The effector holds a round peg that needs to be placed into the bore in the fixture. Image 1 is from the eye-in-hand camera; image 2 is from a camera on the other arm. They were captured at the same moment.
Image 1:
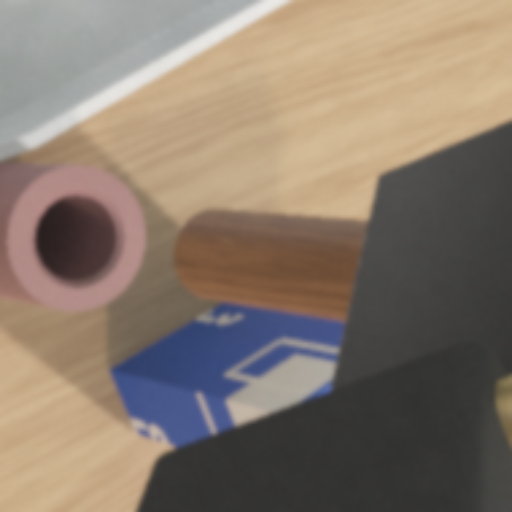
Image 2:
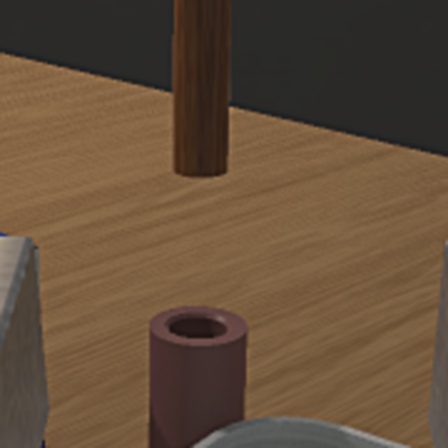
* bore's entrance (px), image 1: [79, 238]
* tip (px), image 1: [214, 253]
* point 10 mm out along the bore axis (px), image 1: [109, 241]
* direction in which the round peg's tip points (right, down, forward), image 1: [-0.72, -0.06, 0.69]
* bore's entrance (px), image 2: [198, 325]
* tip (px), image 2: [200, 170]
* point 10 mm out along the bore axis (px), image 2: [198, 287]
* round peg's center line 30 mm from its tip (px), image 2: [202, 43]
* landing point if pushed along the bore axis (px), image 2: [197, 325]
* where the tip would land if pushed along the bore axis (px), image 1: [80, 238]

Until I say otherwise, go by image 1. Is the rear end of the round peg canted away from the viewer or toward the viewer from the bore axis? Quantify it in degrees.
0°

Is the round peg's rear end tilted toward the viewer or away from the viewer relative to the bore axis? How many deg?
0°
